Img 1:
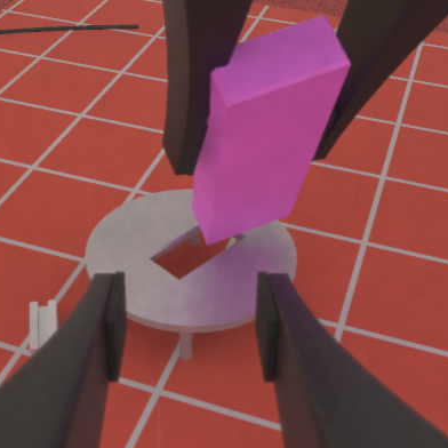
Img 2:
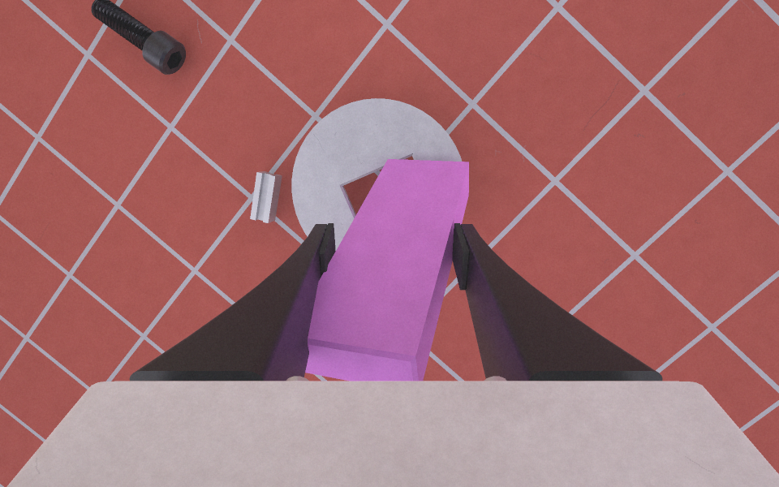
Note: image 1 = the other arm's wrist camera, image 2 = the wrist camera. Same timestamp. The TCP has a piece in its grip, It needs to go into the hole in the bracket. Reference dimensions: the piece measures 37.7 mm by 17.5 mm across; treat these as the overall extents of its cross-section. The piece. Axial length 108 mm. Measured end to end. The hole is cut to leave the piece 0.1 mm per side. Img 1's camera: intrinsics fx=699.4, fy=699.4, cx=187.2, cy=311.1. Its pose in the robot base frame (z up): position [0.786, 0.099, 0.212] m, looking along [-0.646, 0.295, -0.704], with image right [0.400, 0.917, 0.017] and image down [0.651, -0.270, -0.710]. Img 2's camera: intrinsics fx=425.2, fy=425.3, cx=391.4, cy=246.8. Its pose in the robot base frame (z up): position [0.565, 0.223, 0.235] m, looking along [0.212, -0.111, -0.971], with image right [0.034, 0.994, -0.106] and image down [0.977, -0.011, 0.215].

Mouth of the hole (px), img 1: [196, 246]
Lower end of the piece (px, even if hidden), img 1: [240, 213]
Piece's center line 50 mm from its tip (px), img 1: [253, 156]
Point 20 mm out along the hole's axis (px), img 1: [198, 207]
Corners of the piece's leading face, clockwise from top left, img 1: [195, 211], [271, 184], [285, 214], [208, 242]
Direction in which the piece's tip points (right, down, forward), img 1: [-0.02, 0.27, 0.96]
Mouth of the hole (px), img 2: [383, 188]
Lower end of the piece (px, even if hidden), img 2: [428, 175]
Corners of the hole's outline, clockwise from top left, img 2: [341, 186], [412, 155], [425, 189], [356, 218]
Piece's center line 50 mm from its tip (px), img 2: [402, 242]
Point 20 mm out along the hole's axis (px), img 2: [377, 191]
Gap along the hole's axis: 6.8 mm
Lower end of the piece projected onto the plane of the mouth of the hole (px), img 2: [429, 175]
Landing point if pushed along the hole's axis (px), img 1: [239, 226]
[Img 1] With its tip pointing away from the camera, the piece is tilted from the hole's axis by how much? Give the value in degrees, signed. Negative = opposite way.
30
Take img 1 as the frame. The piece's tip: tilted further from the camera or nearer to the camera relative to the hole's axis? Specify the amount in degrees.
Further, 30°
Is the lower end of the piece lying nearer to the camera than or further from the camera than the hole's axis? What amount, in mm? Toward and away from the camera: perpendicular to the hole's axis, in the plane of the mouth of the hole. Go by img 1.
Further, 15.5 mm
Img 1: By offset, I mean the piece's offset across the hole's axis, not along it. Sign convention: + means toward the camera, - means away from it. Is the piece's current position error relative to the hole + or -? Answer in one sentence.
The error is -.
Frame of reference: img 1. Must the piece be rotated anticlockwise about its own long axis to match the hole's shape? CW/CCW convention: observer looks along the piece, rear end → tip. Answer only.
Yes
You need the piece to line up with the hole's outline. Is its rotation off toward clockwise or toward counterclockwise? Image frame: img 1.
It's off toward clockwise.
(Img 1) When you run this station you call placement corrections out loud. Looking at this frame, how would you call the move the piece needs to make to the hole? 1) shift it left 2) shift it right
1
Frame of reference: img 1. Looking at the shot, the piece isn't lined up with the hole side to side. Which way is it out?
Right
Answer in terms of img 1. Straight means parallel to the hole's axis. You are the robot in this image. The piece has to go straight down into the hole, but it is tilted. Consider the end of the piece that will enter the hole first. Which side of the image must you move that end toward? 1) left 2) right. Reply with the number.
2
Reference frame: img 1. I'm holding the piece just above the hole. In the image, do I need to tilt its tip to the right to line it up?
Yes
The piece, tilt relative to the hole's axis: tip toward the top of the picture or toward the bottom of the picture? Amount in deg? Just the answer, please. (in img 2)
Up, 28°
